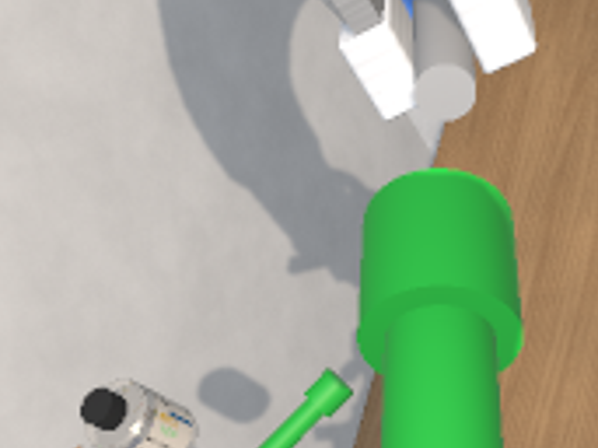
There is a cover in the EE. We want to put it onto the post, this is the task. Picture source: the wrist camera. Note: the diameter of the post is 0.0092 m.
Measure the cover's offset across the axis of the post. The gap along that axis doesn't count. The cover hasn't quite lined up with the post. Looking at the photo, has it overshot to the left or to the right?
It has overshot to the left.
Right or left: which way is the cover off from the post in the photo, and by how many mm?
Left, 2 mm
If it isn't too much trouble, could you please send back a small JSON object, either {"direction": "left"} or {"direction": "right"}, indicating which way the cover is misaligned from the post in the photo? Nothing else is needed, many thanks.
{"direction": "left"}
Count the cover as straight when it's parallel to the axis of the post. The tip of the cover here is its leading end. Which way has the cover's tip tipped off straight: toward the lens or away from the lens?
Toward the lens, by 3°.
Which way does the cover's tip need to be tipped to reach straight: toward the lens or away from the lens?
Away from the lens, by 3°.
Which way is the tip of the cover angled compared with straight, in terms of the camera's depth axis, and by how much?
Toward the camera, 3°
